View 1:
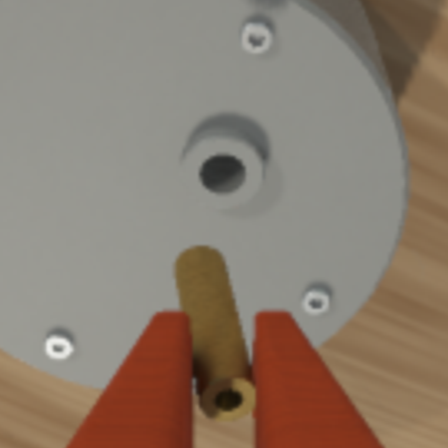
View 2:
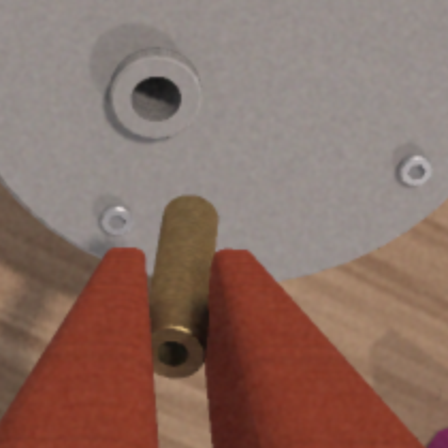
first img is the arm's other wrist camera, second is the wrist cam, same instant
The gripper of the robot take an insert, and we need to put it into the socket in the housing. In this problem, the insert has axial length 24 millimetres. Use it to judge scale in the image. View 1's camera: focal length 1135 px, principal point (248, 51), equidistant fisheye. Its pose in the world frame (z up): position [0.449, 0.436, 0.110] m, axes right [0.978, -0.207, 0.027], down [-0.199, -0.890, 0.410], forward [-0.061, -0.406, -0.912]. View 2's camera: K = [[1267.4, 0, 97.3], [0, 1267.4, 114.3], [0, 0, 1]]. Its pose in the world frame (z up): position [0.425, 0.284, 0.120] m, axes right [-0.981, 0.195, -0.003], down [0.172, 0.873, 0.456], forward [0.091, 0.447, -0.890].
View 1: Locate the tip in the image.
(199, 267)
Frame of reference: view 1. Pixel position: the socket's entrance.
(223, 174)
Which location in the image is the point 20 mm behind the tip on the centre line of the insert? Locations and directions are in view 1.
(223, 373)
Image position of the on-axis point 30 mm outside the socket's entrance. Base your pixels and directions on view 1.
(224, 303)
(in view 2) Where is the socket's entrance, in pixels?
(156, 99)
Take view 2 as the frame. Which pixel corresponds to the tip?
(190, 218)
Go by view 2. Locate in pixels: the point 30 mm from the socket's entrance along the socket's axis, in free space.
(166, 222)
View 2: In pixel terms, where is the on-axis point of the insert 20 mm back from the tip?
(176, 326)
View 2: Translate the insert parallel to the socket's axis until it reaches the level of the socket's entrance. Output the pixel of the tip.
(178, 114)
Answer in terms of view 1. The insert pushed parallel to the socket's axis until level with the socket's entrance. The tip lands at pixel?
(201, 161)
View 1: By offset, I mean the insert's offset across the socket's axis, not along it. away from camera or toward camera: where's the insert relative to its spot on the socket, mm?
toward camera, 2.1 mm
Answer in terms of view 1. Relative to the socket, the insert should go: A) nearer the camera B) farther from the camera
B
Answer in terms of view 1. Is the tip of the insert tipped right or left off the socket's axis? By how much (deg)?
Left, 8°
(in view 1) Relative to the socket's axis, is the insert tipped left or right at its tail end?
Right
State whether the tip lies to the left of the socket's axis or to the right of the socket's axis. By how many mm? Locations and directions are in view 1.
Left, 3.0 mm
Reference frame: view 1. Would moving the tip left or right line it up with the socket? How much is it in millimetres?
Right, 3.0 mm
